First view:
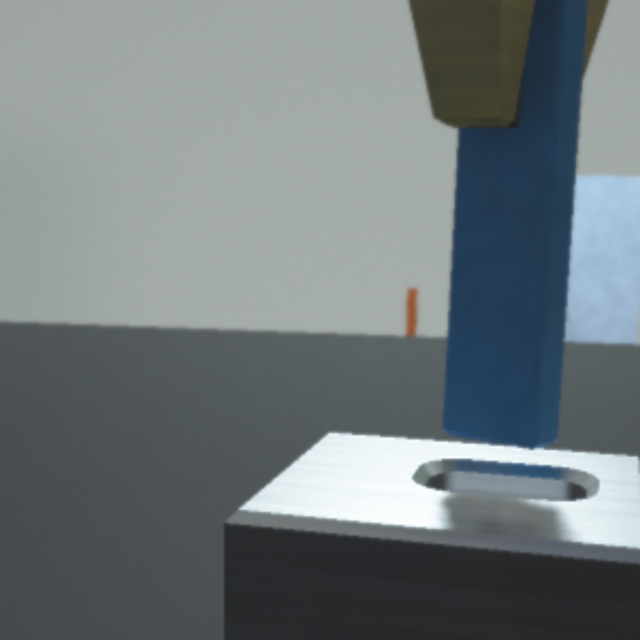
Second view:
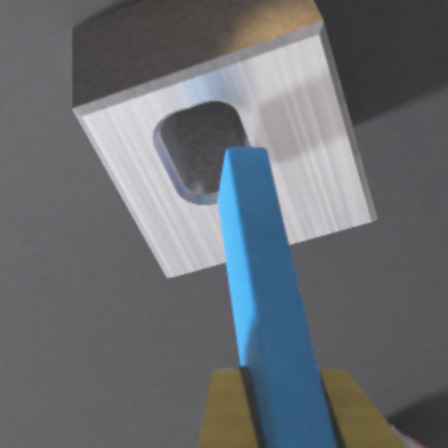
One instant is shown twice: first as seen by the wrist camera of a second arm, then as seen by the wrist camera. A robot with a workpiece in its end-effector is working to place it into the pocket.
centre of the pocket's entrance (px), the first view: (505, 478)
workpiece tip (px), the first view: (498, 439)
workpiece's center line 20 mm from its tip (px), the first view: (507, 291)
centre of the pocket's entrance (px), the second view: (211, 155)
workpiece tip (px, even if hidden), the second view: (241, 174)
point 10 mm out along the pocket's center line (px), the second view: (218, 191)
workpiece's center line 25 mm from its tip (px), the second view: (261, 283)
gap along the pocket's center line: 7 mm
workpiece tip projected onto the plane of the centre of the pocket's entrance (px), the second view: (235, 150)
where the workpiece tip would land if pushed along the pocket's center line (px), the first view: (496, 486)

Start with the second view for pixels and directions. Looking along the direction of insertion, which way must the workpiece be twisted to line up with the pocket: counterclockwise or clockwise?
counterclockwise

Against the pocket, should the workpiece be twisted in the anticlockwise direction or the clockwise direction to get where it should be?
anticlockwise

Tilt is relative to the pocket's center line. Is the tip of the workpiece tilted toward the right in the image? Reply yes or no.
yes
